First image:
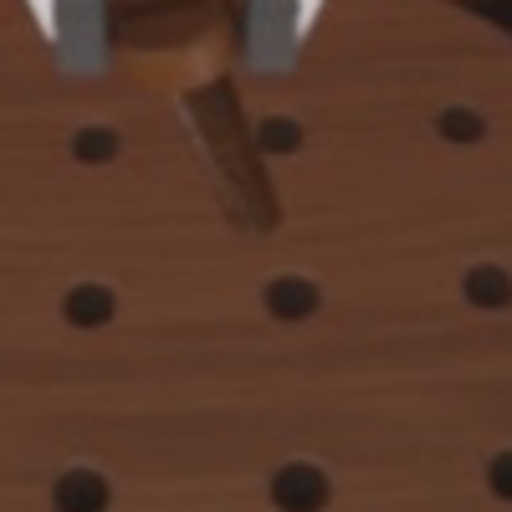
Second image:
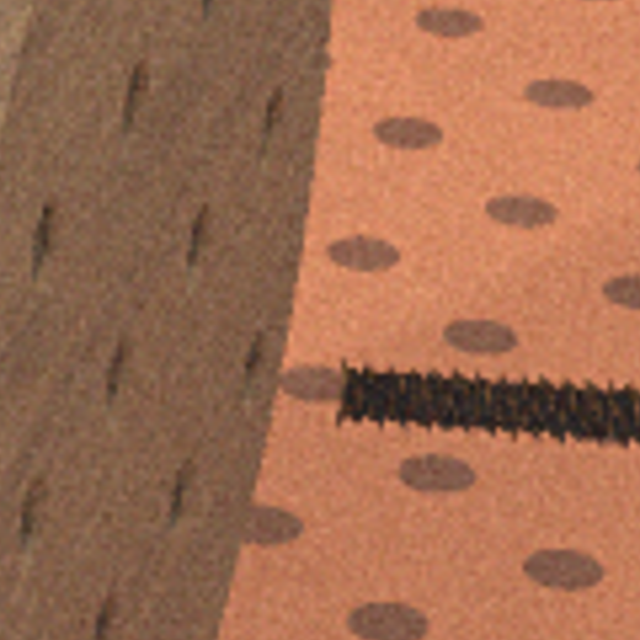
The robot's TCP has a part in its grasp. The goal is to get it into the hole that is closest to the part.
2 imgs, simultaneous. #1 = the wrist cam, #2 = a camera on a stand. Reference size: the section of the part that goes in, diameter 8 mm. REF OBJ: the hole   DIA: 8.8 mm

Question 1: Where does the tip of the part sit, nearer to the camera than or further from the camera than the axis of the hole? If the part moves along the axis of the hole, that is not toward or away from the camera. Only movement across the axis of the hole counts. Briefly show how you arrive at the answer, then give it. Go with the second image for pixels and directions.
The second image: tip at (338, 392), hole at (118, 380)
The first image: tip at (255, 218), hole at (290, 293)
Let g be the gap along the axis, d the offset away from the second image's camera, and s the offset downward in the second image
s ≈ -3.0 mm
In the second image it looks 23.9 mm out along the axis: 0.98 g + 0.22 d = 23.9
In the first image it looks -5.4 mm across the axis (right is positive): -0.91 d + 0.42 s = -5.4
Solving: g = 23.4 mm, d = 4.5 mm
So: further
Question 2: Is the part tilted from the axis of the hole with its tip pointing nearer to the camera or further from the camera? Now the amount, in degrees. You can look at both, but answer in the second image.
nearer, 10°
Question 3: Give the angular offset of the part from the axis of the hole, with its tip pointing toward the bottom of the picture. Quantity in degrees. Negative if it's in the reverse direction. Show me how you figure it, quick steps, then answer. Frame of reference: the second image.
Tip at (338, 392)
30 mm back along its center line: (612, 414)
If it were straight, that would be at (606, 442)
The difference has a component of 28.4 px toward the top of the picture
At about 9.23 px/mm, that's 28.4 / 9.23 = 3.1 mm
Its rear end leans asin(3.1 / 30) = 6° that way, so its tip points toward the bottom of the picture
So: +6
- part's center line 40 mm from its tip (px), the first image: (181, 41)
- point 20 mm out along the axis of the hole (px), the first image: (292, 227)
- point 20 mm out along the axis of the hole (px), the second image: (295, 413)
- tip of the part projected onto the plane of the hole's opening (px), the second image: (132, 354)
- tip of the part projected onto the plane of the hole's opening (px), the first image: (257, 297)
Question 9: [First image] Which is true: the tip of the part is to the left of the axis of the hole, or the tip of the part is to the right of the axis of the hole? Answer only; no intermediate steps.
left
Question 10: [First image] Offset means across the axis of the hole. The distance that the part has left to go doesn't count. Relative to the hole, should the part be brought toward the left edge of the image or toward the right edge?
It should be brought toward the right edge.
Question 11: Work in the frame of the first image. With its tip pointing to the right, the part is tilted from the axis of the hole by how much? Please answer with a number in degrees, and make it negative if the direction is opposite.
+12
